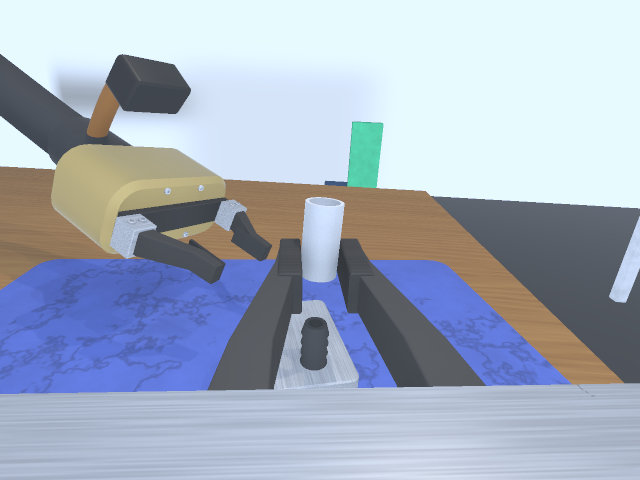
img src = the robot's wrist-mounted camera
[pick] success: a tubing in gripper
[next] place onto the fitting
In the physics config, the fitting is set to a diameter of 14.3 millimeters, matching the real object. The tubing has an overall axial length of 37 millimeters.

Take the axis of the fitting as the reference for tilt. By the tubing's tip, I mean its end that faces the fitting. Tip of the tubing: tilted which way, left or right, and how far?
2.2° to the left
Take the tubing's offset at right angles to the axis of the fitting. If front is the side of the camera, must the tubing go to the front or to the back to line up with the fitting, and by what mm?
To the front, 5.8 mm.
